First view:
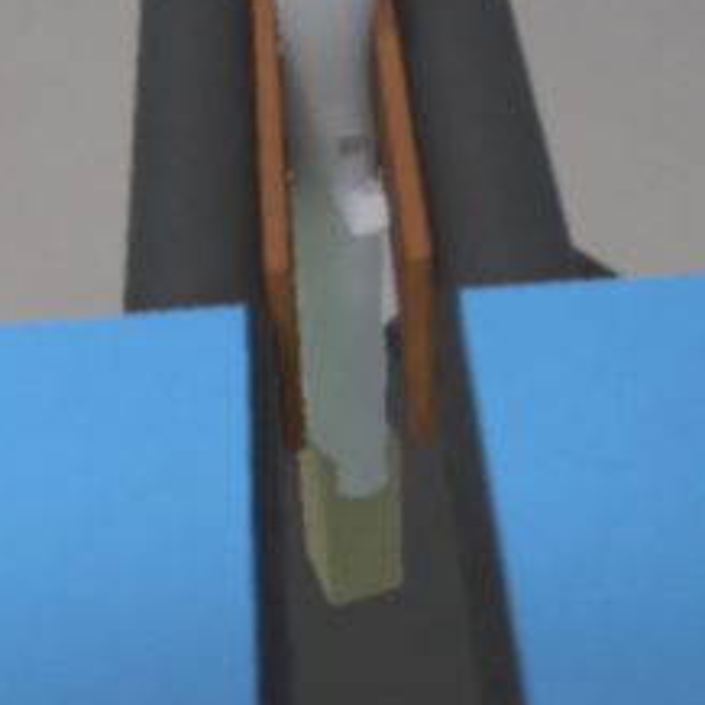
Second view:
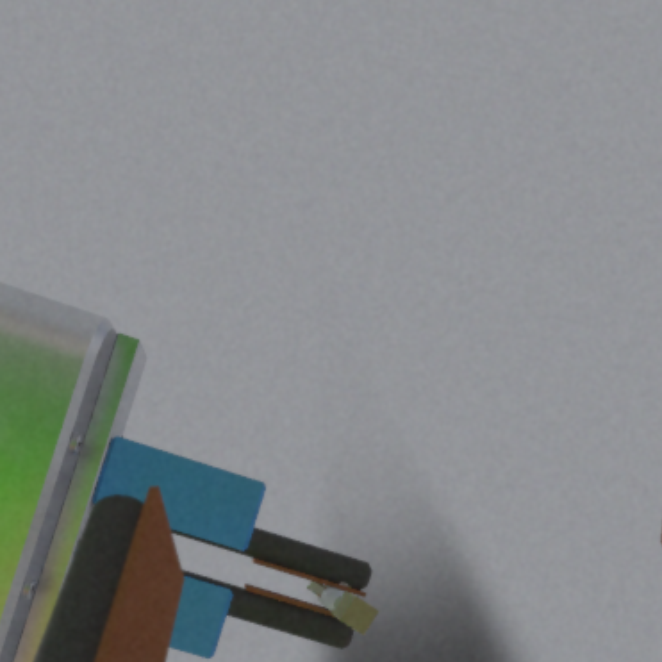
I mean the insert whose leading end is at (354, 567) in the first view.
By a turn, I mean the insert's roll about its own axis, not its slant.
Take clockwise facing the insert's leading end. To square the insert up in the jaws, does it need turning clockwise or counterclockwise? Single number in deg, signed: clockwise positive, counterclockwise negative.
-16
